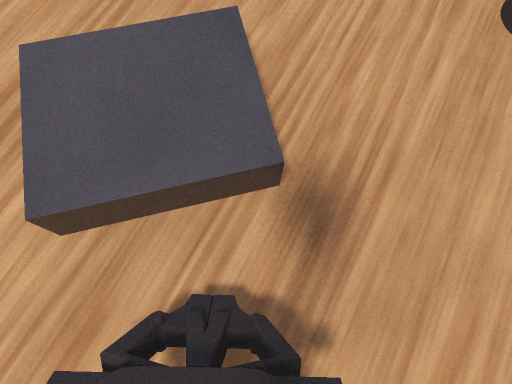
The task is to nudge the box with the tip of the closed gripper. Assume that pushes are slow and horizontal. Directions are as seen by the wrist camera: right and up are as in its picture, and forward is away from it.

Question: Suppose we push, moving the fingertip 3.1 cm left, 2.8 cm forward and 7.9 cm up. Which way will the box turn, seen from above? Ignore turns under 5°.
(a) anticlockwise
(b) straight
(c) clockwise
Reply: b
